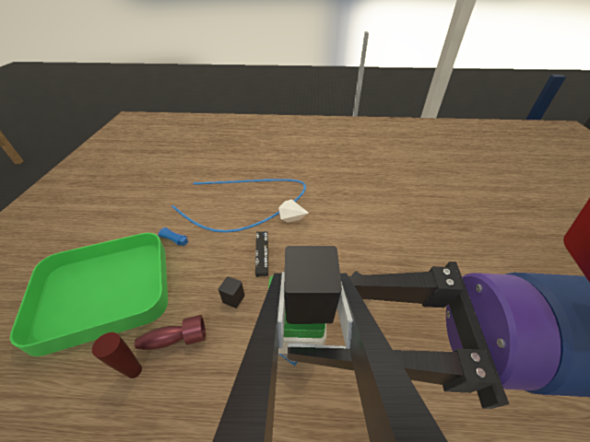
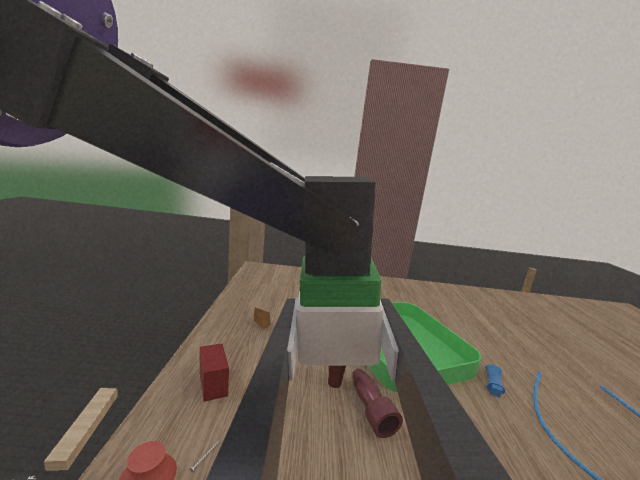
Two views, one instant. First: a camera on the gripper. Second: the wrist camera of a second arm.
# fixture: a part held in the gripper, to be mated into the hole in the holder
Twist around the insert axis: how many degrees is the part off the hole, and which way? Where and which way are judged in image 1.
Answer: 2°, counterclockwise
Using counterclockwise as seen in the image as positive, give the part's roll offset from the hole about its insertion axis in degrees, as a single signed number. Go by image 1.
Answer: 2
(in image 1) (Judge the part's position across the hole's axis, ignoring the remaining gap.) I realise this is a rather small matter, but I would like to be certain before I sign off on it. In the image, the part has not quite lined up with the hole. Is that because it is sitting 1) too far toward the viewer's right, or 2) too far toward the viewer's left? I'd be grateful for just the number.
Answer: 1
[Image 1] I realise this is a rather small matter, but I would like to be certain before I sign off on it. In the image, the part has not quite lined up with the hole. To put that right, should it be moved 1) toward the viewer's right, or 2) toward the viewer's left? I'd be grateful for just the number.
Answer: 2
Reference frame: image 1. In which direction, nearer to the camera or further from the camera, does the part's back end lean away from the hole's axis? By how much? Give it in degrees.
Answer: further, 1 deg
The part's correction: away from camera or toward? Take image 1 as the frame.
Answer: Away from the camera.
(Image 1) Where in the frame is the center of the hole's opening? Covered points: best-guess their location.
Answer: [295, 301]
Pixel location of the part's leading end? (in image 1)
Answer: [309, 301]
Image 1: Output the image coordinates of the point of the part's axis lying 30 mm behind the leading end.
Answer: [311, 274]
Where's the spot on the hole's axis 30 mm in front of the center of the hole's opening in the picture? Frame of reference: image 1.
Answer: [294, 275]
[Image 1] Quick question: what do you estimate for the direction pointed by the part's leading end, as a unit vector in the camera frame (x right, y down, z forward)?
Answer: [0.00, 0.65, 0.76]
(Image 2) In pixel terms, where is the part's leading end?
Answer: [335, 263]
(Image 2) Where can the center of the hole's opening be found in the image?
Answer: [338, 266]
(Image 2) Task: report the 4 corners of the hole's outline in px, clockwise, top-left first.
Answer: [310, 257], [363, 257], [371, 276], [308, 276]
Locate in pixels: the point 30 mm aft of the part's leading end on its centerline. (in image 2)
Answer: [337, 193]
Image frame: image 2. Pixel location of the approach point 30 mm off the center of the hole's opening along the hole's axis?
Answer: [339, 200]
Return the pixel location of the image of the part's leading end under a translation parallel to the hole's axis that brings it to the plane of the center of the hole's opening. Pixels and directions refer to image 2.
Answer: [335, 272]
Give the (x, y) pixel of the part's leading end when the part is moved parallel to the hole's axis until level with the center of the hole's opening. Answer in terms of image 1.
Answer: [309, 304]
